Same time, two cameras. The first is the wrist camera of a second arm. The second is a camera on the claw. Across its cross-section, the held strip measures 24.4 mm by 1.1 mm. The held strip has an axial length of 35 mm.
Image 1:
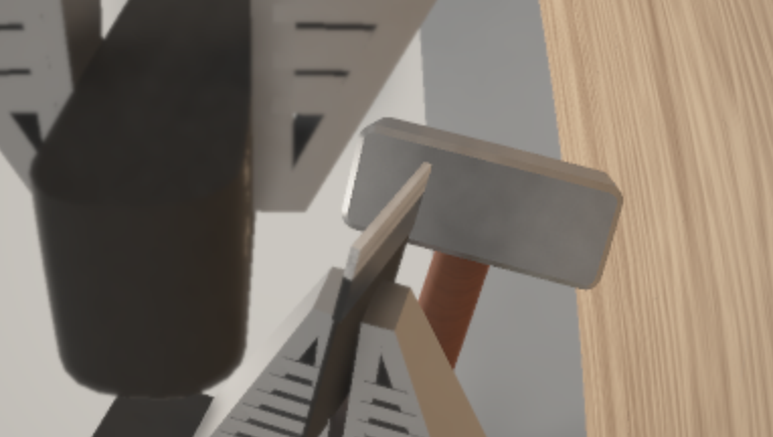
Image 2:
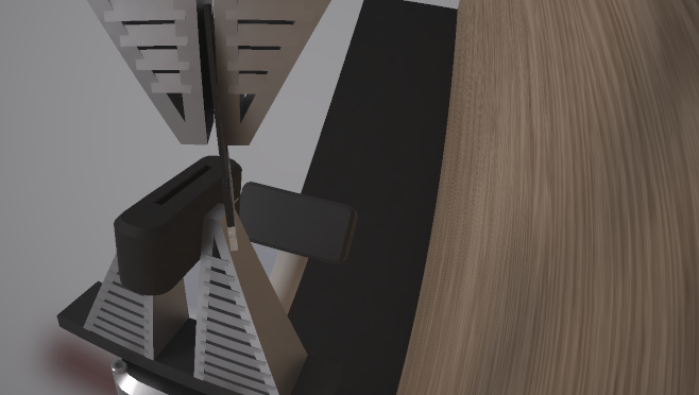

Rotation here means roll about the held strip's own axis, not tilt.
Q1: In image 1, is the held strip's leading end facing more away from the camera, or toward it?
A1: Toward
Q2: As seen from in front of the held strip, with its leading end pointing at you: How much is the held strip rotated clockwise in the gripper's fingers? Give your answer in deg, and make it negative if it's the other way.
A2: +7
